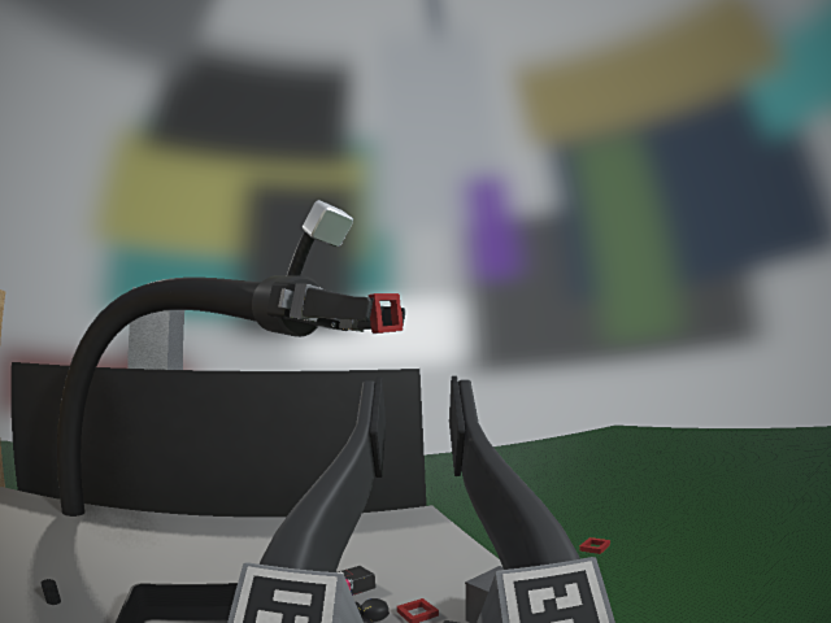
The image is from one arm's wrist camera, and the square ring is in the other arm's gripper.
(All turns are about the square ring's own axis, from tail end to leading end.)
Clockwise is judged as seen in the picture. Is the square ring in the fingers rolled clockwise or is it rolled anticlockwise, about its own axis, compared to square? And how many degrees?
anticlockwise, 12°
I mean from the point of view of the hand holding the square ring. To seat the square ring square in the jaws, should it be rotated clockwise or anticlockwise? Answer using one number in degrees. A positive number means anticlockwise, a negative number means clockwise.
12
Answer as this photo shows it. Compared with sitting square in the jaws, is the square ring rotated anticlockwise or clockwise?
anticlockwise
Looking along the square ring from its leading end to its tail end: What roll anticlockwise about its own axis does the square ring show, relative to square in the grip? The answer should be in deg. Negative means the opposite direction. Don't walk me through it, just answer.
12
